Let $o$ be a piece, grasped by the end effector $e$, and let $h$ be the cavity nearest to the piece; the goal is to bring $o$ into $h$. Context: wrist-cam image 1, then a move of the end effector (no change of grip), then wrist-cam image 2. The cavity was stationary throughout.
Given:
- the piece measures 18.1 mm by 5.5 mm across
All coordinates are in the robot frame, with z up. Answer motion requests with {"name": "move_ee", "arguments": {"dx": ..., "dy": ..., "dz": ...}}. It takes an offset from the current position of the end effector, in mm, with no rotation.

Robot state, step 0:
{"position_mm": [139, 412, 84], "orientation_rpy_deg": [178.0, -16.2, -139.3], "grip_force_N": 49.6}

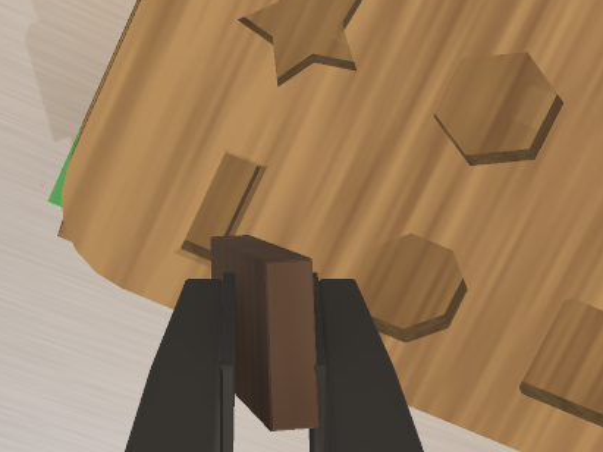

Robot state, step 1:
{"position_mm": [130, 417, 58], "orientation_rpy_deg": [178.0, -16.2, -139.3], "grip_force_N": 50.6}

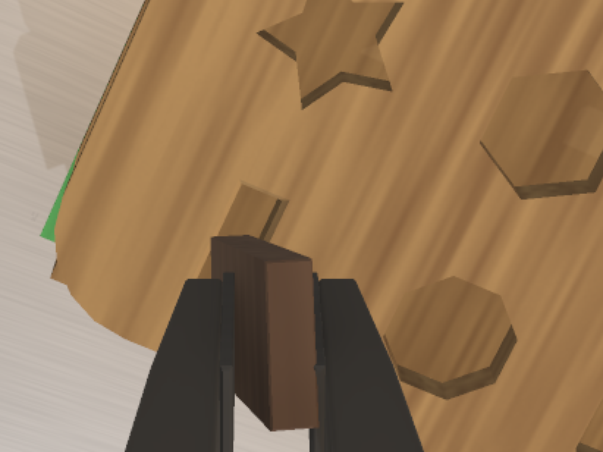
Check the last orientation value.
[178.0, -16.2, -139.3]
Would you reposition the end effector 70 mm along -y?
{"name": "move_ee", "arguments": {"dx": 0, "dy": -70, "dz": 0}}
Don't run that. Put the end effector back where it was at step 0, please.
{"name": "move_ee", "arguments": {"dx": 9, "dy": -5, "dz": 26}}
